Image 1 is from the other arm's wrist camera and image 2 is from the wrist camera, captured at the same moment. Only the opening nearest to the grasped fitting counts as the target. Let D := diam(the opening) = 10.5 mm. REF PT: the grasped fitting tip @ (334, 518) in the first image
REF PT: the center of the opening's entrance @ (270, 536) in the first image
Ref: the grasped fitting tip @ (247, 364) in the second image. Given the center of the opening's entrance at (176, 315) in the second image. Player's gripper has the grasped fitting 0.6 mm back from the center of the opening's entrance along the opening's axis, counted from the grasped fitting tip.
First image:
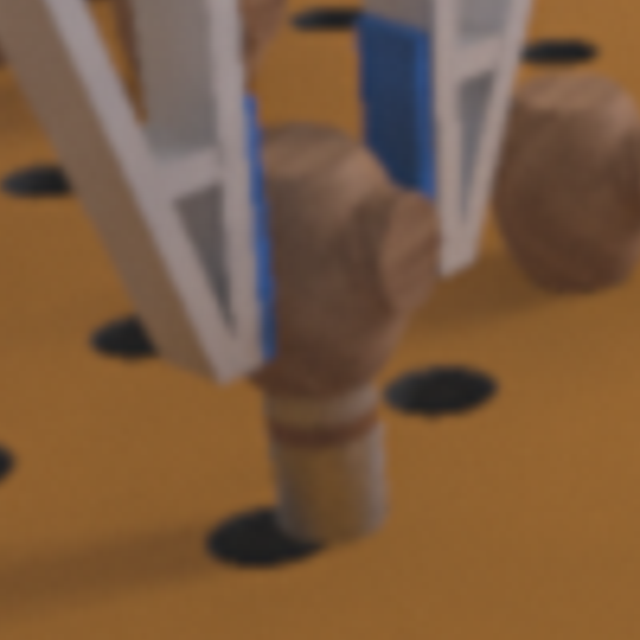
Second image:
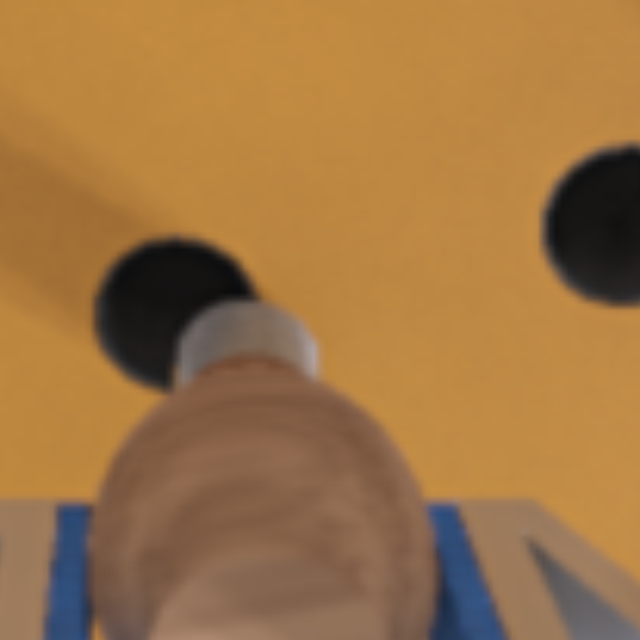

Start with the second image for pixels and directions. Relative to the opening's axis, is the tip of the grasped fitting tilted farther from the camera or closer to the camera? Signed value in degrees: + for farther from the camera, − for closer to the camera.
-1

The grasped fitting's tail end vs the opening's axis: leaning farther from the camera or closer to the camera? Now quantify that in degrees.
1 deg farther

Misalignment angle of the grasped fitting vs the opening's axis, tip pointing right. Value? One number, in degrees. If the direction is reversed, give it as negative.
1

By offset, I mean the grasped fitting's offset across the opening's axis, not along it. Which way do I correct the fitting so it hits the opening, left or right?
left

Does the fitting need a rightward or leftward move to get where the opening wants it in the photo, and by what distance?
Leftward, 4.6 mm

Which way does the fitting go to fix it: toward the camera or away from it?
Toward the camera, 3.6 mm.

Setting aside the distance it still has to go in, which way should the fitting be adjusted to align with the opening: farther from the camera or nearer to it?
Nearer
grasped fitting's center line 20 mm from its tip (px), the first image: (310, 323)
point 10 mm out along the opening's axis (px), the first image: (257, 439)
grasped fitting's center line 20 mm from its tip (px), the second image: (256, 501)
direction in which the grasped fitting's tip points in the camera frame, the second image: [0.06, -0.23, 0.97]
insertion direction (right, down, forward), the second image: [0.04, -0.21, 0.98]
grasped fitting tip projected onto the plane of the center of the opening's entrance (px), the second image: (246, 361)
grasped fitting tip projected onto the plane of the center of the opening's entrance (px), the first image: (335, 524)

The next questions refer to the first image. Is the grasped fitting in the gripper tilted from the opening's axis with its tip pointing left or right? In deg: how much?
0 deg
